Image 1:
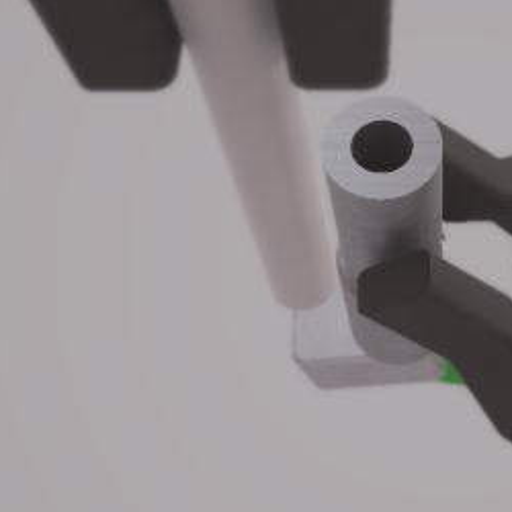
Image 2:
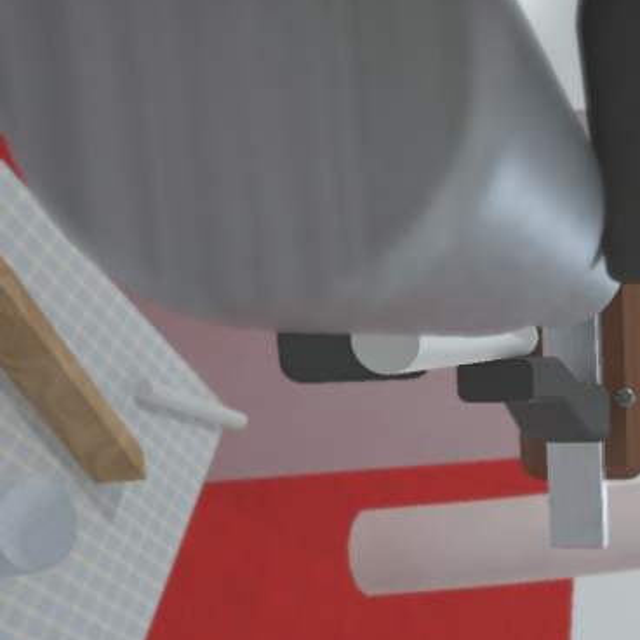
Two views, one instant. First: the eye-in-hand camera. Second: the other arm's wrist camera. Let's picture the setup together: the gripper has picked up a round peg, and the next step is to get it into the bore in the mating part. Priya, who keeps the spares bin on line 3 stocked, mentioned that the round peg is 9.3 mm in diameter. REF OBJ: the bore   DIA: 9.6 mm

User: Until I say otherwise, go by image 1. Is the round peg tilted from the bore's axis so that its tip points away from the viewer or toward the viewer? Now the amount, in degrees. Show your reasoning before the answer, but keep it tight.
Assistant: If it were straight, the round peg would be seen about 26° from end-on
It's seen about 26° from end-on
Its back end leans 26 - 26 = 0°
Answer: 0°
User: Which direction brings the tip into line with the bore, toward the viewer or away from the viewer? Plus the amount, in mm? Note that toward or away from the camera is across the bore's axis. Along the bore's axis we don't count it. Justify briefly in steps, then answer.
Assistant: Tip at [302, 279], bore at [381, 146]
Gap along the axis ≈ 3.3 mm
Pushed straight in, it lands at [306, 289]
Its miss has a component of 127.1 px toward the viewer
Scale that way ≈ 6.0 px/mm
Offset = 127.1 / 6.0 = 21.2 mm
Answer: Away, 21.2 mm
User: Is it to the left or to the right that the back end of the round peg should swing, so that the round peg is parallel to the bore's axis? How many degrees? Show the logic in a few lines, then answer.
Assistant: Tip at [302, 279]
50 mm back along its center line: [238, 37]
If it were straight, that would be at [228, 43]
The difference has a component of 10.9 px to the right
At about 11.46 px/mm, that's 10.9 / 11.46 = 1.0 mm
Its back end leans asin(1.0 / 50) = 1° that way, so its tip points to the left
Answer: Left, 1°
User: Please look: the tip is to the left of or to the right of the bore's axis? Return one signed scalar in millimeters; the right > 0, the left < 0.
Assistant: -14.6
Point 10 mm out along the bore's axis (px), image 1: [378, 107]
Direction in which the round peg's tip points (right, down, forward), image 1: [-0.03, 0.44, 0.90]
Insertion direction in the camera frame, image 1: [-0.01, 0.43, 0.90]
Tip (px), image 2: [385, 339]
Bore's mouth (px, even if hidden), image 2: [553, 255]
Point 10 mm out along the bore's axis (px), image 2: [566, 263]
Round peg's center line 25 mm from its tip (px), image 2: [446, 337]
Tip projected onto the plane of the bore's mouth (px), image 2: [375, 339]
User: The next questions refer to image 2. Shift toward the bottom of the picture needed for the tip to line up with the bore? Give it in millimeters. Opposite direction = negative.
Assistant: -15.1
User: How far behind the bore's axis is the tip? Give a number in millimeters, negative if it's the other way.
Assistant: 20.9
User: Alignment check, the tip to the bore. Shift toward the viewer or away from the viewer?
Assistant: Toward
